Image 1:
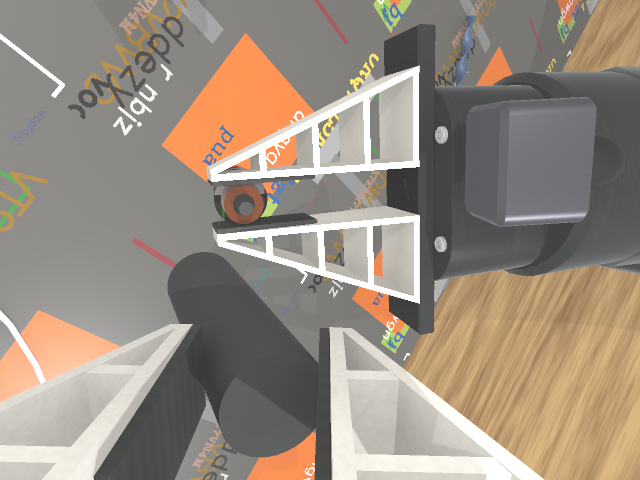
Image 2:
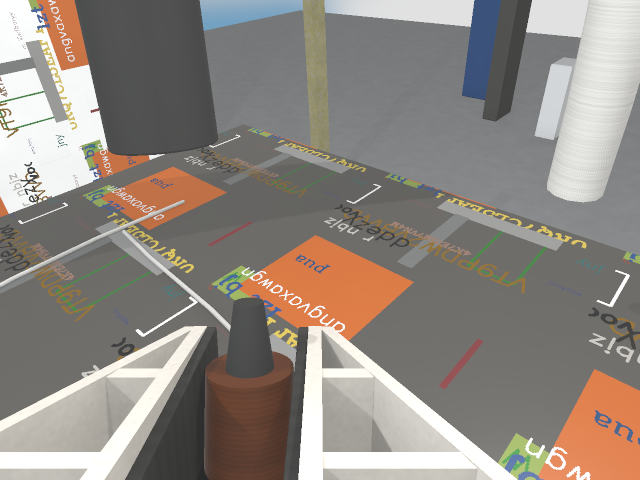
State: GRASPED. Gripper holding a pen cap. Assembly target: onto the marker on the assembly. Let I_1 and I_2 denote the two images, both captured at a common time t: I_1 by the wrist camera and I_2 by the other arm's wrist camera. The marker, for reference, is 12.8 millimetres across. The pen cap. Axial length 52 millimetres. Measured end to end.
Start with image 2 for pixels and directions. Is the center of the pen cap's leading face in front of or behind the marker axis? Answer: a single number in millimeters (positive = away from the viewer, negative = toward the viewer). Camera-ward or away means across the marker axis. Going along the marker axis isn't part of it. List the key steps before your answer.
Leading end at (165, 145), marker at (248, 301)
Gap along the axis ≈ 20.2 mm
Pushed straight on, it lands at (172, 276)
Its miss has a component of 29.2 px away from the viewer
Scale that way ≈ 1.85 px/mm
Offset = 29.2 / 1.85 = 15.8 mm
Answer: 15.8
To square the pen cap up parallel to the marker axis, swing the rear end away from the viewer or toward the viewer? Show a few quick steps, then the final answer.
If it were straight, the pen cap would be seen about 92° from end-on
It's seen about 82° from end-on
Its rear end leans 92 - 82 = 10° toward the viewer, so its leading end points away from the viewer
Answer: away
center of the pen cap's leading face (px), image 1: (202, 284)
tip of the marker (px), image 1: (246, 208)
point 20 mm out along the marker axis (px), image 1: (251, 220)
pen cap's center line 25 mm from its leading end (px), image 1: (228, 326)
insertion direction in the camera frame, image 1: [-0.22, -0.20, 0.95]
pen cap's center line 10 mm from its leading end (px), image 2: (152, 74)
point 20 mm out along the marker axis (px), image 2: (245, 143)
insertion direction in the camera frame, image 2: [0.00, 0.99, 0.17]
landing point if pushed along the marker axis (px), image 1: (203, 262)
